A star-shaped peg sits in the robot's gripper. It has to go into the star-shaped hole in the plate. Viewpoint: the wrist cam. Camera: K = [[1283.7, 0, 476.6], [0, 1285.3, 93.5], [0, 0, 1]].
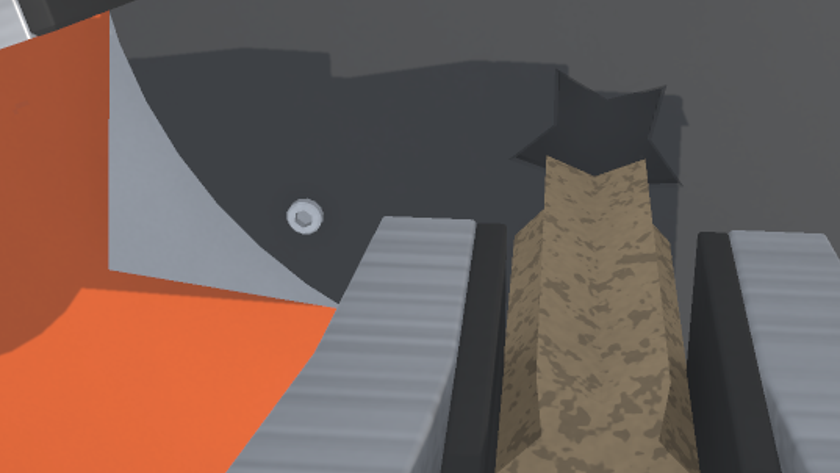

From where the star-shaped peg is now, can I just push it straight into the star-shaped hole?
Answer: No. Swing the star-shaped peg's tail end 4° left and 2° closer to the camera, pivoting on its leading end. Twist it 6° clockwise, as seen from its tail end. Move the star-shaped peg 0.0023 m farther from the camera. Then guide it straight in.
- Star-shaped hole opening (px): (599, 147)
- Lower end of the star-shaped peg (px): (592, 216)
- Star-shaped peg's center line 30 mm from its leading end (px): (597, 405)
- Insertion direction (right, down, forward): [0.14, -0.34, 0.93]
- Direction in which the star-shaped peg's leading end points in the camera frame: [0.07, -0.39, 0.92]
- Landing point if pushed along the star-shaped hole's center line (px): (604, 128)
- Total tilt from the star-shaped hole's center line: 5°
